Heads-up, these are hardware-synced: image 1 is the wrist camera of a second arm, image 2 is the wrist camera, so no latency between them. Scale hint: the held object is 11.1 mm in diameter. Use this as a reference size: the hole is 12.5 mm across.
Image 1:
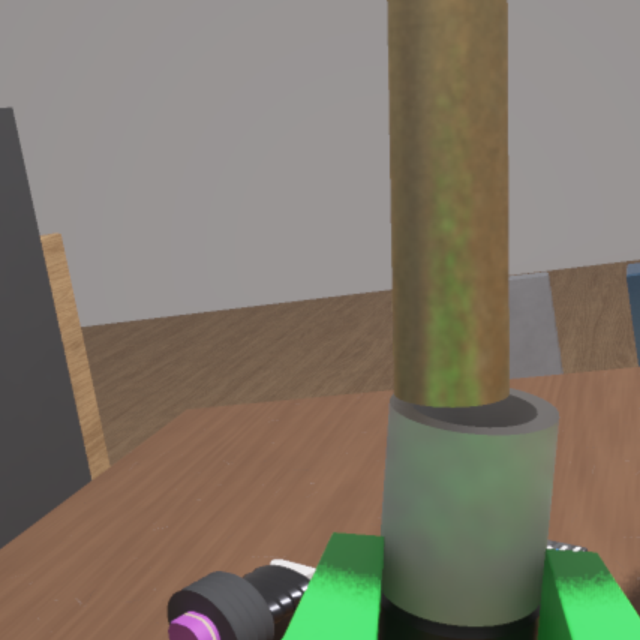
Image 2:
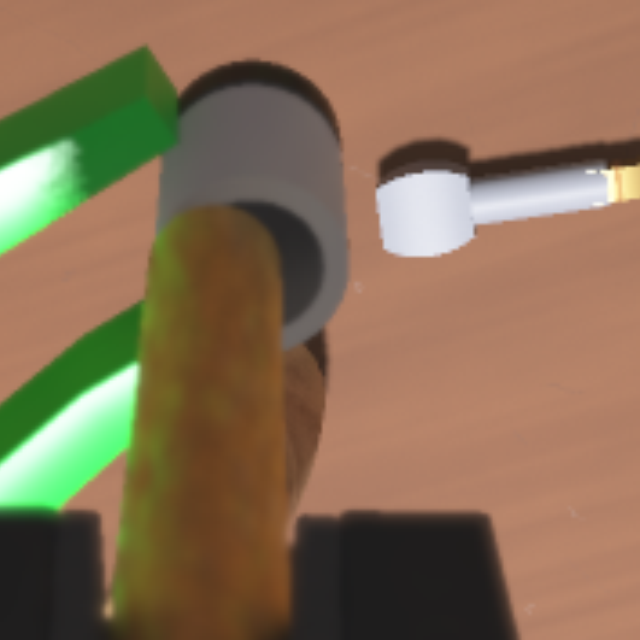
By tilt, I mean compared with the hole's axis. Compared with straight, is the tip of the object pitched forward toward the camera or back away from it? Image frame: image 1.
The tip is pitched forward toward the camera.

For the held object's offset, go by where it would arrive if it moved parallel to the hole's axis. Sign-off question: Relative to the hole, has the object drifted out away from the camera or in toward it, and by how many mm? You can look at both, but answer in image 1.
In toward the camera, 2.3 mm

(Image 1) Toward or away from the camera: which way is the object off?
Toward the camera

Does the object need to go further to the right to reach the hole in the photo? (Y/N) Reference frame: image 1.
Y

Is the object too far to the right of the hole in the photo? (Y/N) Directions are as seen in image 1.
N

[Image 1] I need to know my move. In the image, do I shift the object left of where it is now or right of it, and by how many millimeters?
Right of it, 2.3 mm

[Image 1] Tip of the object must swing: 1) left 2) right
1

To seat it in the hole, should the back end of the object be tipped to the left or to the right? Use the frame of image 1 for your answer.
right
